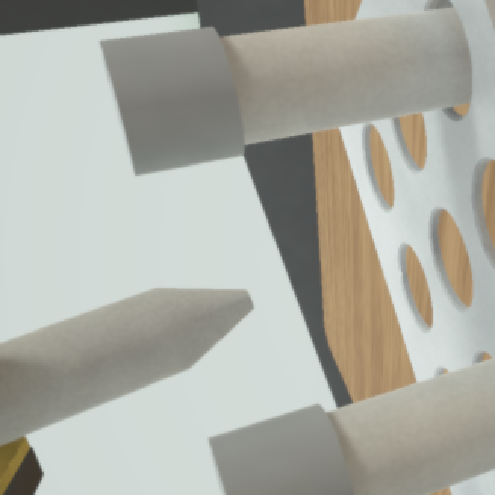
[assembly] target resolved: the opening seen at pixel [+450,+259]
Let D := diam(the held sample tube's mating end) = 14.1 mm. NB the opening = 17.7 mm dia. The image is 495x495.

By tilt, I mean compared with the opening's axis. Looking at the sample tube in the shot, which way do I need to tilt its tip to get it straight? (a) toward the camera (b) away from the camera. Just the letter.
a

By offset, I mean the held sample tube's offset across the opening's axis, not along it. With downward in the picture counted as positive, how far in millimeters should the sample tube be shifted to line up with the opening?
+2 mm

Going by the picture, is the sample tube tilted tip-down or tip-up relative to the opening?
tip-up

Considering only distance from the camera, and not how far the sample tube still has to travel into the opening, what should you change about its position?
Move it closer to the camera

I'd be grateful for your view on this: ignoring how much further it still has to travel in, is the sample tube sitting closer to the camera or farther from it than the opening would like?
farther

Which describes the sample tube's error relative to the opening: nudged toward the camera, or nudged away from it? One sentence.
It's nudged away from the camera.
